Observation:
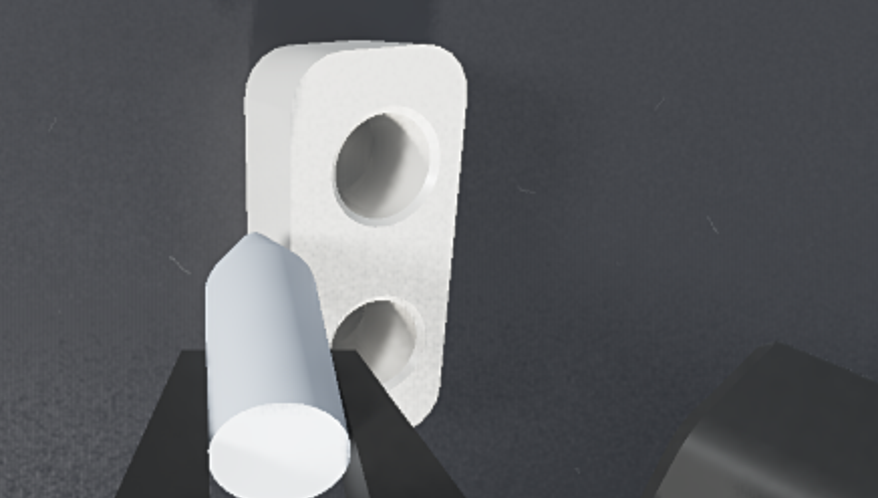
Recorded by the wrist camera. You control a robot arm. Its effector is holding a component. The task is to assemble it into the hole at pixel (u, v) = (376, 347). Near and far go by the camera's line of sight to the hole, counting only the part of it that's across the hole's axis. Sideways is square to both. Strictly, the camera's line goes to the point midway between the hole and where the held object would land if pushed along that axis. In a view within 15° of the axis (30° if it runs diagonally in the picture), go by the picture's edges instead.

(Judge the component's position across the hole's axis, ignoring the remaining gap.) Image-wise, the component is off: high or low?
High
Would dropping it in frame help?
Yes
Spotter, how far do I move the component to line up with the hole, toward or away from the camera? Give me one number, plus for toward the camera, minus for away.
-42.7 mm
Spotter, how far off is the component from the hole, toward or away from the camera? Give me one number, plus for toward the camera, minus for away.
+42.7 mm
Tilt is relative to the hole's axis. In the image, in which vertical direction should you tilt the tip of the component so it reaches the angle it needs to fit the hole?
Down
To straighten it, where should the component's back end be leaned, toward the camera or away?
It should be leaned away from the camera.
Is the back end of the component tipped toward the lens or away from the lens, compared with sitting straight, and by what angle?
Toward the lens, 2°
